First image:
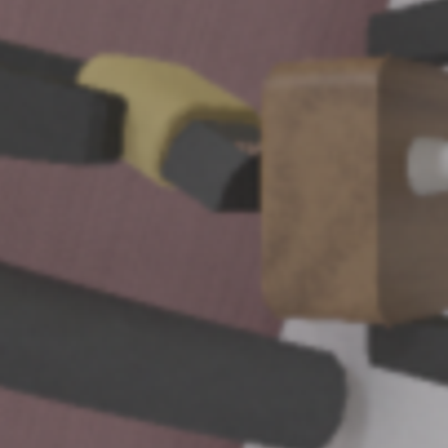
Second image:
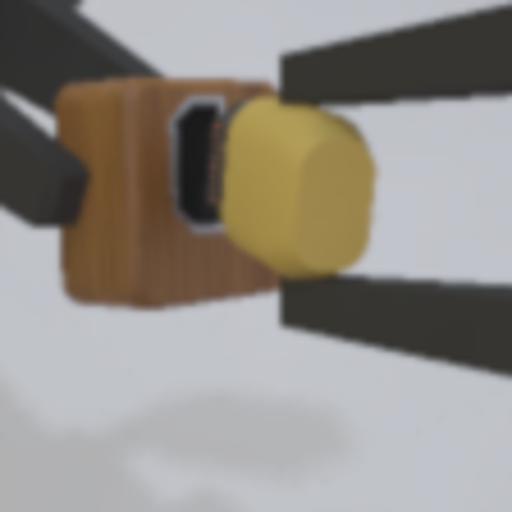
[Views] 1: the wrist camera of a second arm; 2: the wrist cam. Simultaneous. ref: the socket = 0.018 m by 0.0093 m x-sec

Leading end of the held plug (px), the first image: [269, 185]
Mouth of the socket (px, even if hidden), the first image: [306, 167]
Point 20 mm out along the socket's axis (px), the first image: [183, 168]
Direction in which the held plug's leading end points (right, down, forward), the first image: [0.70, 0.44, -0.56]
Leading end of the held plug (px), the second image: [239, 160]
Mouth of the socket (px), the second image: [199, 164]
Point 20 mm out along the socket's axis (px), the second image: [302, 161]
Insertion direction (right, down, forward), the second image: [-0.71, -0.01, 0.70]
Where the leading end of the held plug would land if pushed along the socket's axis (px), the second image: [211, 161]
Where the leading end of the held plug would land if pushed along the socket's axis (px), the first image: [305, 185]

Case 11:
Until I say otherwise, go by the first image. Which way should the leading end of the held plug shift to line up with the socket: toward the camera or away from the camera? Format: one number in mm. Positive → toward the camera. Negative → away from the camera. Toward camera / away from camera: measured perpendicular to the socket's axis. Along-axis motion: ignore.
-0.4

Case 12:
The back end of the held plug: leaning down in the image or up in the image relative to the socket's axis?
Up

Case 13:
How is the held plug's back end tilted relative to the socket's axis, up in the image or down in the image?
Up

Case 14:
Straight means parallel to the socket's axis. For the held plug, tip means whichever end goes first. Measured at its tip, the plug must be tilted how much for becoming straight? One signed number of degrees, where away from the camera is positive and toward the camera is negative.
+10.9°

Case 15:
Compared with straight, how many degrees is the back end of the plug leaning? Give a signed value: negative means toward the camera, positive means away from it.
+10.9°

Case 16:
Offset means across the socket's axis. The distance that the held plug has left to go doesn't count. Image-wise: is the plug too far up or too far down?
Too far down

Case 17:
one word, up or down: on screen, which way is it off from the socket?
down

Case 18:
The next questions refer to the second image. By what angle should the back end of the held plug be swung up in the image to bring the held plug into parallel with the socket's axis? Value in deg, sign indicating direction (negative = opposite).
+9.7

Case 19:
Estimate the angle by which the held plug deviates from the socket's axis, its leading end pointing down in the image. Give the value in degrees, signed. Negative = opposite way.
-9.7
